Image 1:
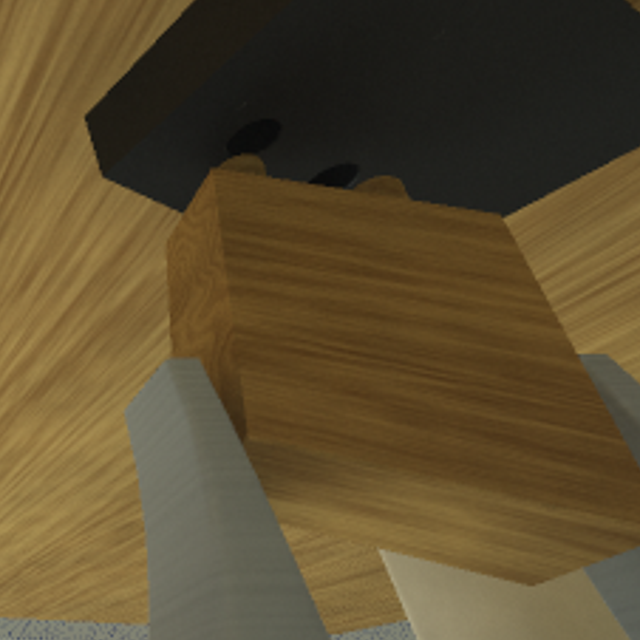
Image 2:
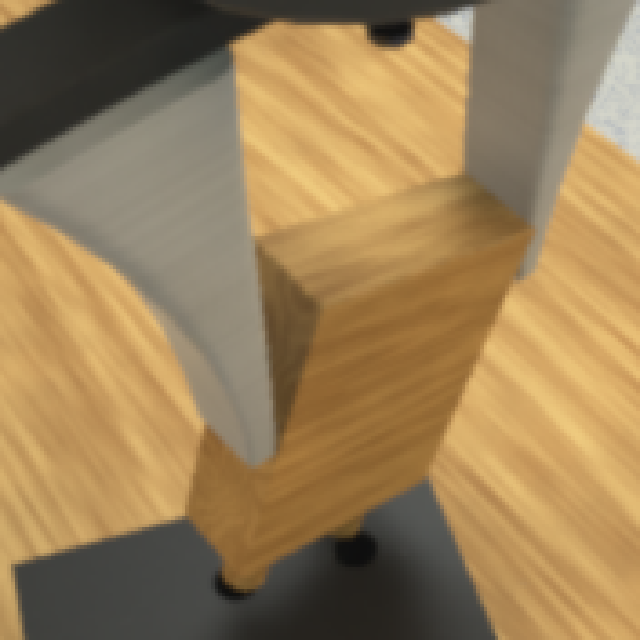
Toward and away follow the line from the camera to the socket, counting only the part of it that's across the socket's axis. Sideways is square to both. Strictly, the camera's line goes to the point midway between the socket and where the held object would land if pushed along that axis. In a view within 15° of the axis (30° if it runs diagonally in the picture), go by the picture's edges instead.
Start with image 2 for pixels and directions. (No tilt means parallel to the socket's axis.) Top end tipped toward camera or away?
away
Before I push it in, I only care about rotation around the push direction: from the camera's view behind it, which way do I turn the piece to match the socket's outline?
Clockwise
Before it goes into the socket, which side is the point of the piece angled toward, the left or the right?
It's angled toward the left.
